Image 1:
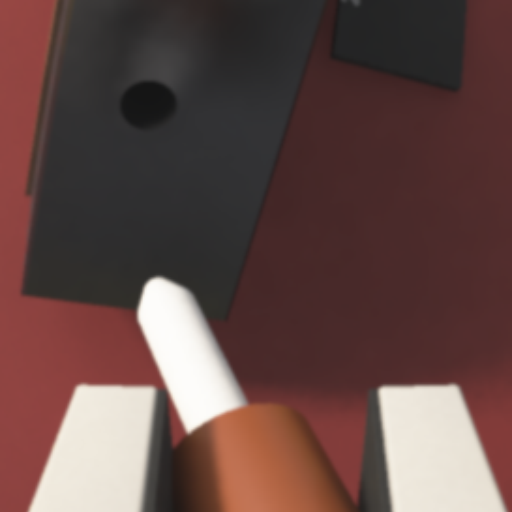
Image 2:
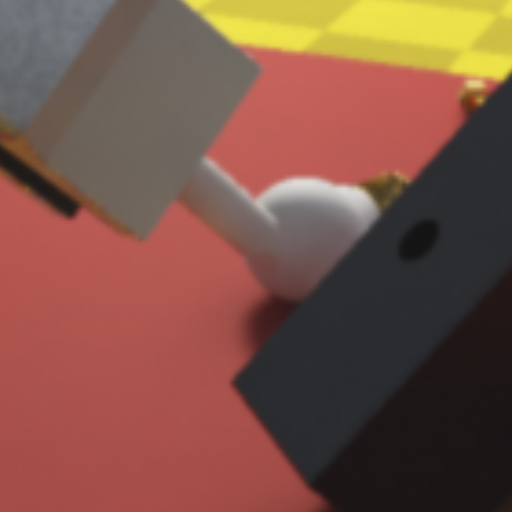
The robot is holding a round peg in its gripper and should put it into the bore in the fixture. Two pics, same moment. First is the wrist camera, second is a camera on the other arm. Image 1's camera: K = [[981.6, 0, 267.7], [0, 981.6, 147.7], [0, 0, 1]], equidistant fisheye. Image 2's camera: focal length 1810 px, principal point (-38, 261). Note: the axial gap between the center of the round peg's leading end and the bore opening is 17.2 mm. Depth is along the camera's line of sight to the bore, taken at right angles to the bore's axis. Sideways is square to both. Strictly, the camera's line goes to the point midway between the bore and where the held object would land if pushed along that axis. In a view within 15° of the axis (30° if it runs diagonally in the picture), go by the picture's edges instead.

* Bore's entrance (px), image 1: (148, 105)
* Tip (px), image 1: (156, 288)
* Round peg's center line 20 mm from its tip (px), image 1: (219, 421)
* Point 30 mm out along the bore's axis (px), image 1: (158, 274)
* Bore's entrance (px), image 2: (418, 240)
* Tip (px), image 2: (271, 248)
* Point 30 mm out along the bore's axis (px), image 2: (259, 106)
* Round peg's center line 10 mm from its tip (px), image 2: (226, 209)
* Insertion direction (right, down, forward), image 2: [0.74, 0.53, 0.41]
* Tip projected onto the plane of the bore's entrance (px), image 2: (362, 320)
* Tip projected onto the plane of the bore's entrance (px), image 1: (151, 195)
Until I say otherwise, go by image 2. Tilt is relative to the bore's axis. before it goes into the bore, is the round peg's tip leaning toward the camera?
no
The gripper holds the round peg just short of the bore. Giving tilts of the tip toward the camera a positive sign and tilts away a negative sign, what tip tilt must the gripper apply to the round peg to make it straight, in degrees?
+13.9°
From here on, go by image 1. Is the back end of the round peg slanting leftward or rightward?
It slants rightward.
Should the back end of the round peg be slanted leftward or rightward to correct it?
It should be slanted leftward.
